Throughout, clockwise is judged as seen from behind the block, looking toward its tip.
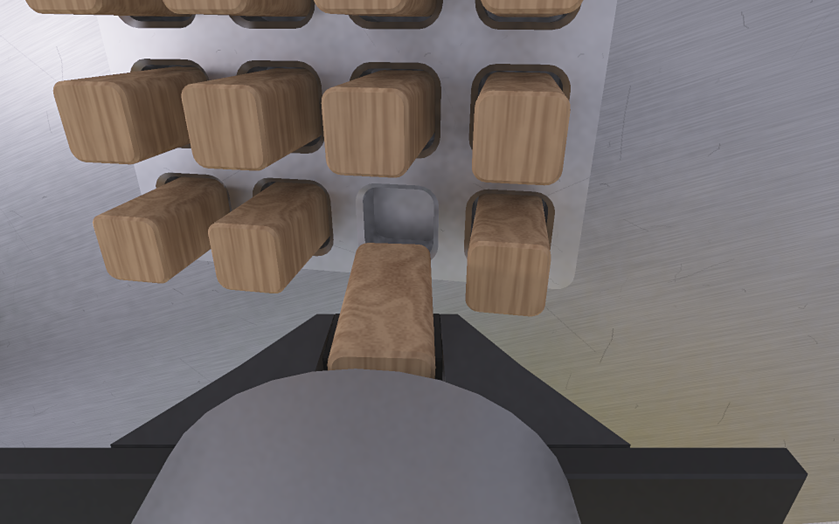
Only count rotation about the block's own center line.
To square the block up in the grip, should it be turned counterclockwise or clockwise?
counterclockwise
